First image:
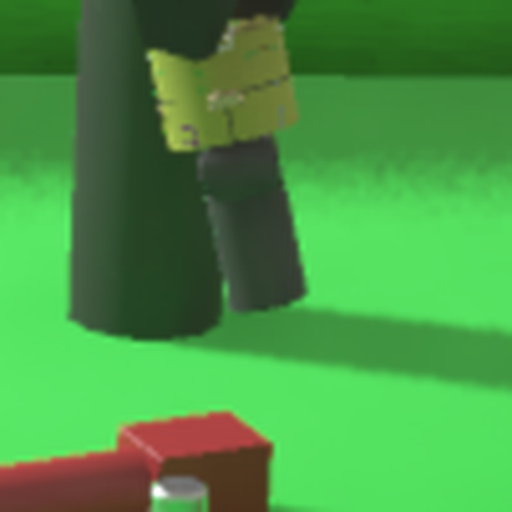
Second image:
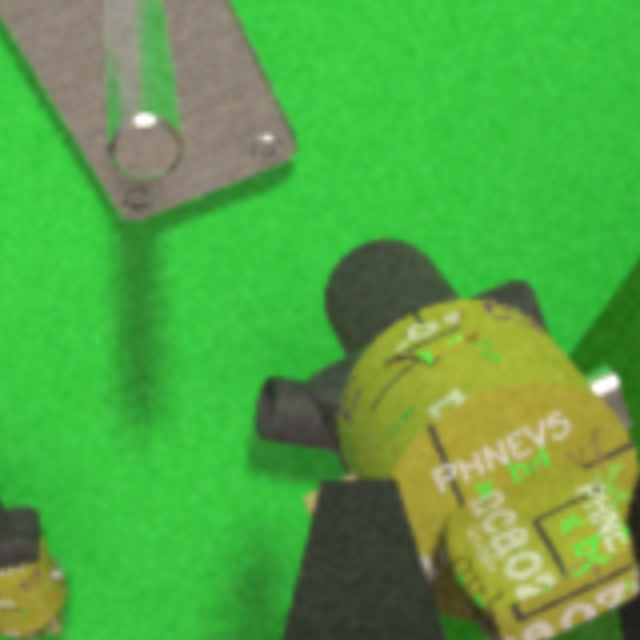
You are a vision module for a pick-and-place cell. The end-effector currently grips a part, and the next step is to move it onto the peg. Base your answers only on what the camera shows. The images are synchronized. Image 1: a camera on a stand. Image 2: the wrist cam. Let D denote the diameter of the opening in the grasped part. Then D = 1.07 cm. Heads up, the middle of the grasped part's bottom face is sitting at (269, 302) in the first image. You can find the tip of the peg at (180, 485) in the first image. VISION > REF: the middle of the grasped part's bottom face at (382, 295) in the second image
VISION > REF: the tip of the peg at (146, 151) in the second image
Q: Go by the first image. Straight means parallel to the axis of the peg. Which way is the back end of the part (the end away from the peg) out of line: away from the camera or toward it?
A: Away from the camera

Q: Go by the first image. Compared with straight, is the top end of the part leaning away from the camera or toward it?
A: Away

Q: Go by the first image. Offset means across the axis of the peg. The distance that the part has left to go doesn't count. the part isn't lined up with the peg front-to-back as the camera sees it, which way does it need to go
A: forward, toward the camera

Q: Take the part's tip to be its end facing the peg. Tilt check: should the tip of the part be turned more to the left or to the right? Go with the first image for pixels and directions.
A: left

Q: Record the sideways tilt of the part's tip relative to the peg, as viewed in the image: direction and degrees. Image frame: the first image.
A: Right, 15°
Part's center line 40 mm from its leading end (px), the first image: (223, 83)
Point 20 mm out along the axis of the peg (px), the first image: (186, 379)
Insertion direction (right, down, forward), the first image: [-0.03, 0.90, 0.44]
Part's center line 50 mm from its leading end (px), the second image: (516, 514)
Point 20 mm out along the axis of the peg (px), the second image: (153, 240)
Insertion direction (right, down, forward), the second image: [0.00, -0.66, 0.75]
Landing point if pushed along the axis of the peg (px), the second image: (345, 170)
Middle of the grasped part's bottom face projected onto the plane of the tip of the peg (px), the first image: (259, 441)
